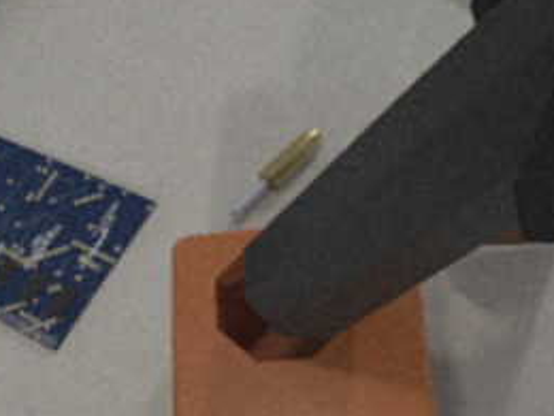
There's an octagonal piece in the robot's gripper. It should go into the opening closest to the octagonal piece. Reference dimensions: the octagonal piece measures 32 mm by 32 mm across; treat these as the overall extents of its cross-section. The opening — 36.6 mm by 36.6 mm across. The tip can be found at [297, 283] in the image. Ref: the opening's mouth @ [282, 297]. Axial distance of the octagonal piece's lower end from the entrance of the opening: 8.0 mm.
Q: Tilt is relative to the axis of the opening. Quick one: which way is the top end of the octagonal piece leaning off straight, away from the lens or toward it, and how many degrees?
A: Toward the lens, 8°
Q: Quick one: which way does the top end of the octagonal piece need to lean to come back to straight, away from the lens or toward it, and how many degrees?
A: Away from the lens, 8°
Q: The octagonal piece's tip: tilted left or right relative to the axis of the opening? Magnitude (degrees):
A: 29 degrees left
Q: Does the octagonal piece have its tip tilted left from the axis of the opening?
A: yes
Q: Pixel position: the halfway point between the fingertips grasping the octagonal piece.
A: [521, 111]
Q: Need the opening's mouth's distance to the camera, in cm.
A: 22.5 cm
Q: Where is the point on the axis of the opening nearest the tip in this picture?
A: [279, 284]
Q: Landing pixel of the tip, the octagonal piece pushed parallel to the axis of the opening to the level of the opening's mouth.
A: [299, 296]
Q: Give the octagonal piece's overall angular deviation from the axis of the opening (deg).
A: 31
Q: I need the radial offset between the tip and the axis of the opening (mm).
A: 5
